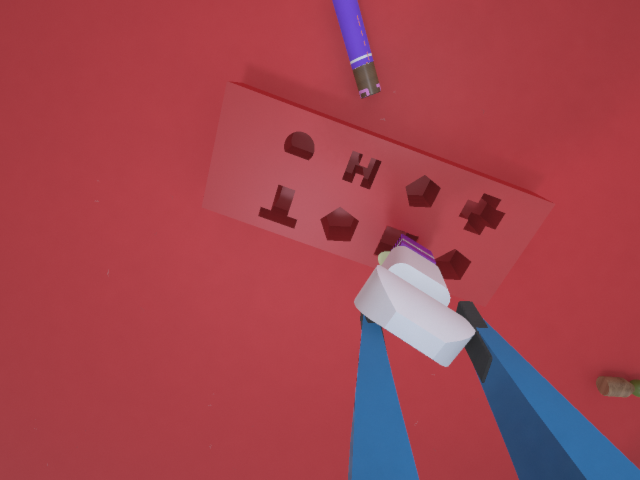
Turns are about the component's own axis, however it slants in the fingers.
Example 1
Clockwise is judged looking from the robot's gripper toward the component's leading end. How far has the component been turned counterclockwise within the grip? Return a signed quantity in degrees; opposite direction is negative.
-28
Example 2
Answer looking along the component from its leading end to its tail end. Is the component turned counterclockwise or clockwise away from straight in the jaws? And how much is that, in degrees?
counterclockwise, 28 deg
